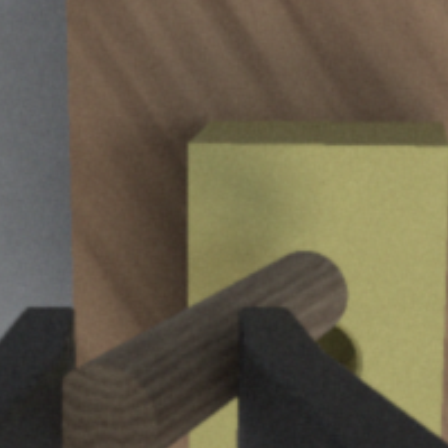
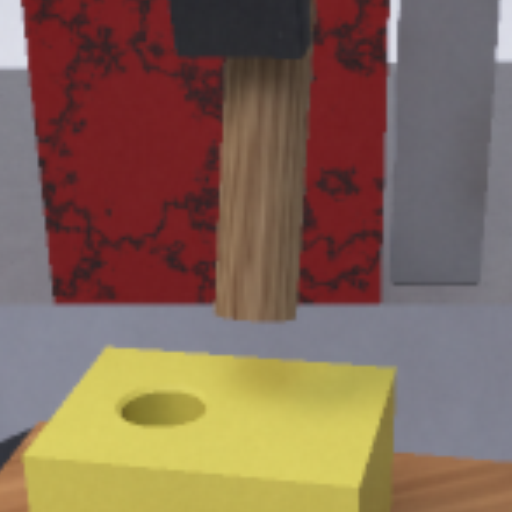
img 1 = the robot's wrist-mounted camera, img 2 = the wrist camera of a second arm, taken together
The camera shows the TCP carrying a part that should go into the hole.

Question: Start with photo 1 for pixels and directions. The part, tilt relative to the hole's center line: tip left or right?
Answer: right

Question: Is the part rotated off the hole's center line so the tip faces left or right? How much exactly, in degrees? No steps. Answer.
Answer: 16° right

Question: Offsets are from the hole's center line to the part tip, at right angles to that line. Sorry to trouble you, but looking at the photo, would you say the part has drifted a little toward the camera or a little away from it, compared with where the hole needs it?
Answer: toward

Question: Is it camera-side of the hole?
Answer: Yes.

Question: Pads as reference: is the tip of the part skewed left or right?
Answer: right
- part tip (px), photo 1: (306, 292)
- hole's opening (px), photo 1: (314, 362)
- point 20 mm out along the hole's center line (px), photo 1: (306, 406)
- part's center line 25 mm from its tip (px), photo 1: (236, 337)
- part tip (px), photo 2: (255, 315)
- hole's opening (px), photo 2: (163, 405)
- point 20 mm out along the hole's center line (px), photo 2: (155, 276)
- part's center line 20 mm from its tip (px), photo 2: (263, 166)
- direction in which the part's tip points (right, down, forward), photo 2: [-0.05, 0.96, 0.28]
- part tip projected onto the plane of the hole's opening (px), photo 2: (257, 411)
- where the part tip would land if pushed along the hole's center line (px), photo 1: (313, 267)
